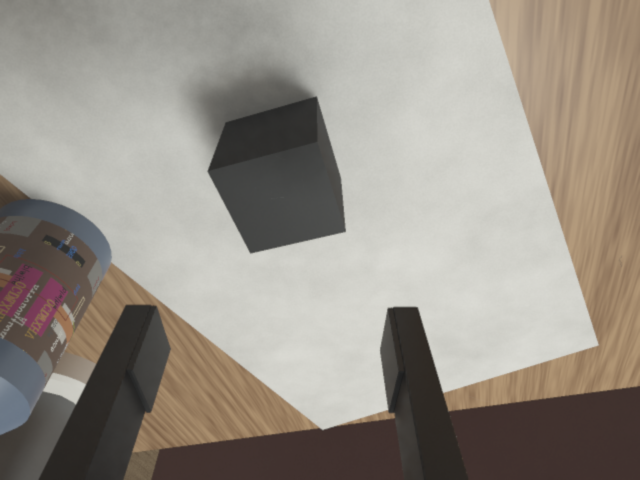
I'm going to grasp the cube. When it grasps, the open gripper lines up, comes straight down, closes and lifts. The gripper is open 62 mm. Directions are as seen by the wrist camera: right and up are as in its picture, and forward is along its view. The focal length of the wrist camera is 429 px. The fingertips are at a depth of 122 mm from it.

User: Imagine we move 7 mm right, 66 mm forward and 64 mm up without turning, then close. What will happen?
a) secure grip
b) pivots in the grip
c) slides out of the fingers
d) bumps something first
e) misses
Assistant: d
